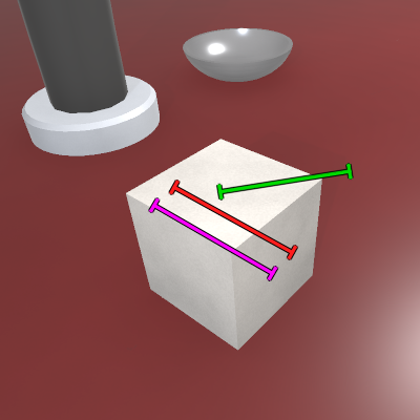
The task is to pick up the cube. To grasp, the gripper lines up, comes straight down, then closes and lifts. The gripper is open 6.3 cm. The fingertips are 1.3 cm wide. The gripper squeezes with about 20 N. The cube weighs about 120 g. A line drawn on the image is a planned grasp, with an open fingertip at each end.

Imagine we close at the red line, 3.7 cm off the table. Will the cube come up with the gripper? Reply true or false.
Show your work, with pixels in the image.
Open fingertips: (174, 187) and (292, 252)
Way in: clear.
The fingers overlap it by 1.4 cm from their tips.
Width at the pads: 5.1 cm
Once gripped, the pads press on it head-on.
Weight: about 120 g
Center of mass: (228, 238), 0.1 cm horizontally from the middle of where it's gripped
The pads can hold that.
Answer: true
